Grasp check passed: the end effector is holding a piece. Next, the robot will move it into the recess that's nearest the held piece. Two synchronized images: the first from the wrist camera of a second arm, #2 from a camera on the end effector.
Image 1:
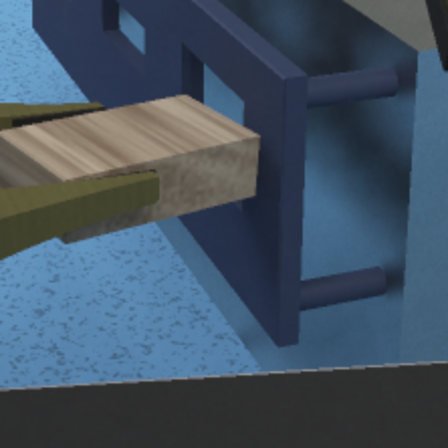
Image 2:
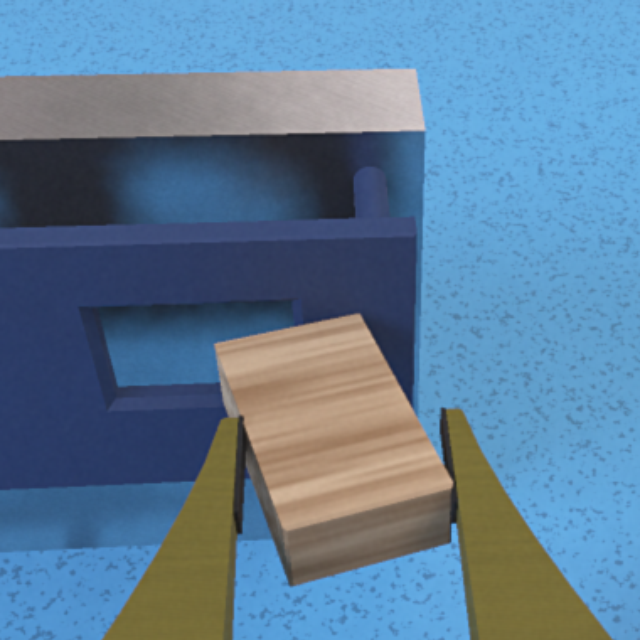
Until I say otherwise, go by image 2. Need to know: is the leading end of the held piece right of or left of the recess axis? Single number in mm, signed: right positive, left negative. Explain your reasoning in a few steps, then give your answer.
Leading end at (290, 356), recess at (200, 357)
Gap along the axis ≈ 3.2 mm
Pushed straight in, it lands at (290, 342)
Its miss has a component of 89.4 px right
Scale that way ≈ 6.92 px/mm
Offset = 89.4 / 6.92 = 12.9 mm
So: 12.9
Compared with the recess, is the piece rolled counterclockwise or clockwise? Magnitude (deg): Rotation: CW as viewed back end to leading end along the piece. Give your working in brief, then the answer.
Across its leading end, its midline runs from (221, 371) to (356, 342)
Matched to the recess, that would run from (221, 371) to (356, 342)
So it's rolled about 0°
So: 0 degrees
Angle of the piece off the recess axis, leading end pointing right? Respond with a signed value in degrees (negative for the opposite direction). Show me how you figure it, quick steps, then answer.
Leading end at (290, 356)
30 mm back along its center line: (353, 496)
If it were straight, that would be at (288, 516)
The difference has a component of 62.6 px right
At about 8.02 px/mm, that's 62.6 / 8.02 = 7.8 mm
Its back end leans asin(7.8 / 30) = 15° that way, so its leading end points left
So: -15
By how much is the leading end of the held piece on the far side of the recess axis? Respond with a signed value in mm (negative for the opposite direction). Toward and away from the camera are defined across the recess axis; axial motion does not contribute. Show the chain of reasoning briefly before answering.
Image 2: leading end at (290, 356), recess at (200, 357)
Image 1: leading end at (221, 143), recess at (210, 123)
Let g be the gap along the axis, d the offset away from image 2's camera, and s the offset to the right in image 2
s ≈ 12.9 mm
In image 2 it looks -1.6 mm out along the axis: 0.67 g + 0.74 d - 0.05 s = -1.6
In image 1 it looks -1.3 mm out along the axis: 0.94 g + 0.18 d - 0.28 s = -1.3
Solving: g = 3.3 mm, d = -4.3 mm
So: -4.3
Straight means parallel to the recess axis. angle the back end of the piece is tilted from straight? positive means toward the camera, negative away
+6°
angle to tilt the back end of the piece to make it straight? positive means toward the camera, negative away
-6°
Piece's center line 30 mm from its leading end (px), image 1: (70, 177)
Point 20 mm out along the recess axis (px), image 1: (103, 138)
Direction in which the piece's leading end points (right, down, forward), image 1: [0.81, -0.12, 0.58]
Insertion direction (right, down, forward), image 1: [0.94, -0.10, 0.33]
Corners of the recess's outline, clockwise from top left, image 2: (90, 313), (291, 306), (299, 397), (114, 404)
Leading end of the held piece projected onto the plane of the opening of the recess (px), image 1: (238, 140)
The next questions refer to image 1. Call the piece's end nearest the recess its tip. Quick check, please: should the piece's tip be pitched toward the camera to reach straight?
Yes
